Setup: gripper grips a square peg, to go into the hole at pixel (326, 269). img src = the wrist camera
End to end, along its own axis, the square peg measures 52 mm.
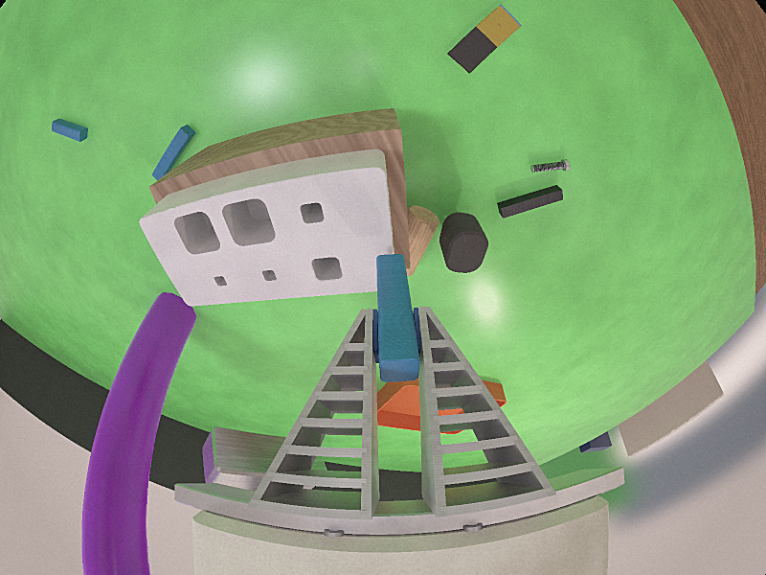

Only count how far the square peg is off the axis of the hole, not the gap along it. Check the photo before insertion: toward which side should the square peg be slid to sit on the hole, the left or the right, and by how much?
The left, 27.1 mm
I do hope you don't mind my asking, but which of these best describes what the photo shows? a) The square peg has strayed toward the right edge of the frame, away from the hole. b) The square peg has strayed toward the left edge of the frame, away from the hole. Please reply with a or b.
a
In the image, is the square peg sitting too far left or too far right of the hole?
Right
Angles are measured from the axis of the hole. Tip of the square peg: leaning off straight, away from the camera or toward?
Away
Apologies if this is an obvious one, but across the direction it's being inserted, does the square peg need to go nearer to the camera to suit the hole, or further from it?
further
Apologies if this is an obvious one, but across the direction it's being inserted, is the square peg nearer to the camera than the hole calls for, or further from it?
nearer
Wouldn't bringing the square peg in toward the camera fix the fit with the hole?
No
